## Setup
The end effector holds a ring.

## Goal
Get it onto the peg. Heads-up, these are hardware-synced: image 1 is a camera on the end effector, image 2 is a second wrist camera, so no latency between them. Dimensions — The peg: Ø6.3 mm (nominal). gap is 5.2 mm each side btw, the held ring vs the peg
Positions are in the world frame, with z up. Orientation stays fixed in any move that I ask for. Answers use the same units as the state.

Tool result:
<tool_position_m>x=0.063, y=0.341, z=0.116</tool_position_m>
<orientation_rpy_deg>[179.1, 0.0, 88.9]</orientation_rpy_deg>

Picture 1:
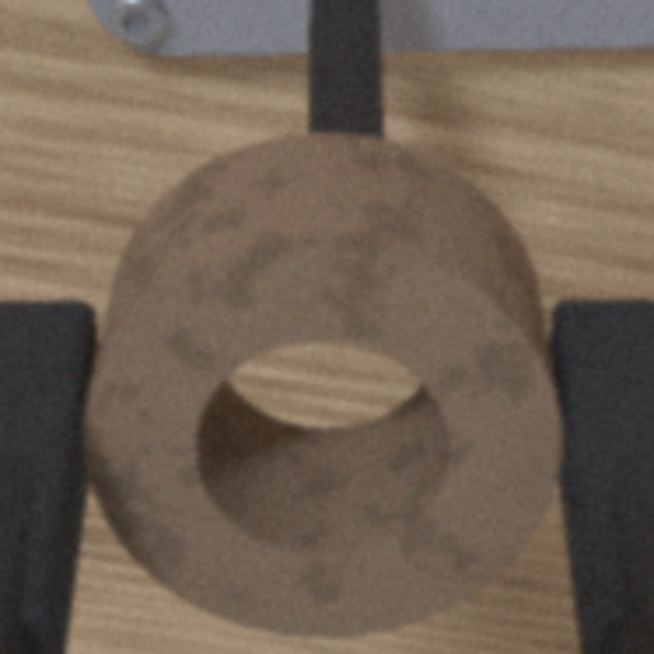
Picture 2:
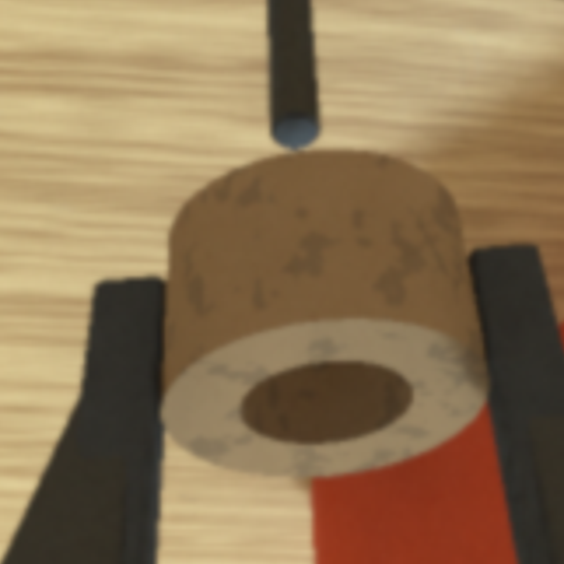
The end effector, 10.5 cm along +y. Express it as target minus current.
x=0.000, y=0.105, z=0.000
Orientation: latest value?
[179.1, 0.0, 88.9]
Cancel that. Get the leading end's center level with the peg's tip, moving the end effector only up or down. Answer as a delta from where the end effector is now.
x=0.000, y=0.000, z=-0.014
